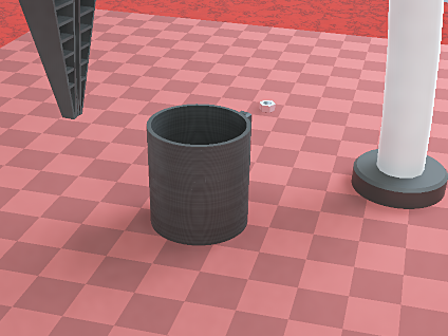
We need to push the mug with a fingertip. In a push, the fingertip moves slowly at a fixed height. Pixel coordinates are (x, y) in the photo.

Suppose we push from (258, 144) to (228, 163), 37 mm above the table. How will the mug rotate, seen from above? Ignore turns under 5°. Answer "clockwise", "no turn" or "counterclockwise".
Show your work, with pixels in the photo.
In the photo, it goes mostly left.
The center of mass is at (203, 178).
The push's line passes through the center of mass.
Pushing left, through the center of mass, slides it with almost no turn.
Answer: no turn
